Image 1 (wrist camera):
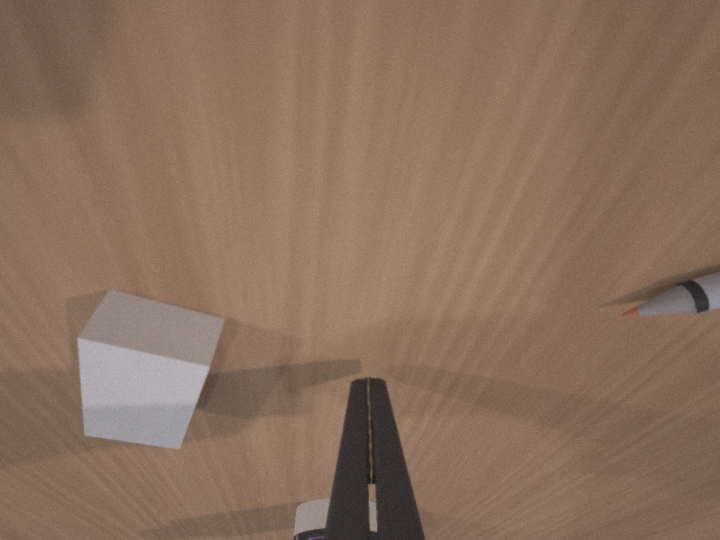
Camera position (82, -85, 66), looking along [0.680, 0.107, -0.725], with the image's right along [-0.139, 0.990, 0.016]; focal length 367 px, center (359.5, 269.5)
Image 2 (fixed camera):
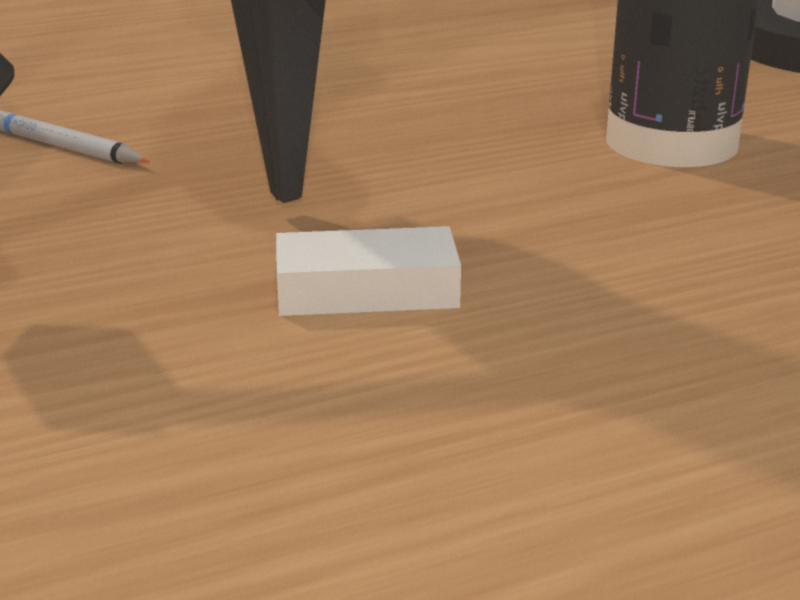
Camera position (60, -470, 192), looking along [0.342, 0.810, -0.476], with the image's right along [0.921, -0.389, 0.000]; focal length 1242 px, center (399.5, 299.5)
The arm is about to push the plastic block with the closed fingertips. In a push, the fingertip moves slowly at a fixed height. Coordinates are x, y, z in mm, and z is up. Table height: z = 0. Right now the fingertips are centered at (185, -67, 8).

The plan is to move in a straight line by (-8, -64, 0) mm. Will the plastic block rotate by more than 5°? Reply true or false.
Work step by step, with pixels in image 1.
The push goes from (368, 383) to (144, 354).
In image 1, it goes mostly left.
The center of mass is at (149, 381).
The push's line passes above the center of mass.
Pushing left, above the center of mass, turns it counterclockwise.
Answer: true
